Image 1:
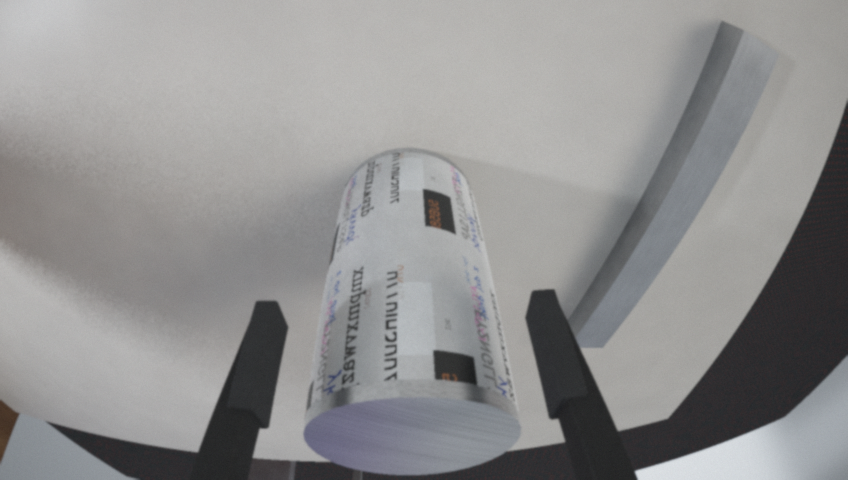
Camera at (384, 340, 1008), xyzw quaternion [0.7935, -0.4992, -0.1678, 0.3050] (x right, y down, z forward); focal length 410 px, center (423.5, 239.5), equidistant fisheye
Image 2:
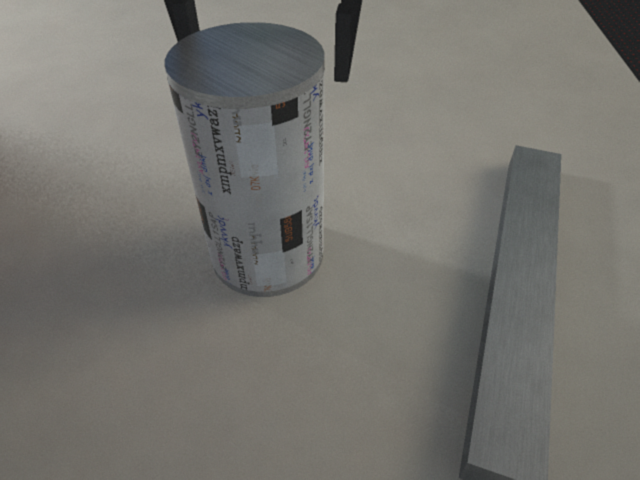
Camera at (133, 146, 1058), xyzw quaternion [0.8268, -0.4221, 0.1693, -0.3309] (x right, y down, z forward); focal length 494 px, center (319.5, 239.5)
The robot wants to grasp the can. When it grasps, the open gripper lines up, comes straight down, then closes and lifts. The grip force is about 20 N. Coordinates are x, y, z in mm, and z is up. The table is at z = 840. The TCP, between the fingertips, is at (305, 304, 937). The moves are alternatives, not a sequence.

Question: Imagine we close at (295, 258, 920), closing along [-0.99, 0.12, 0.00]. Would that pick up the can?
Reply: No

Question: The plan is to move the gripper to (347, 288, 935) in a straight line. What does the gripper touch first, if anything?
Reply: Nothing

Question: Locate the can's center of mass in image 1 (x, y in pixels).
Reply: (409, 297)
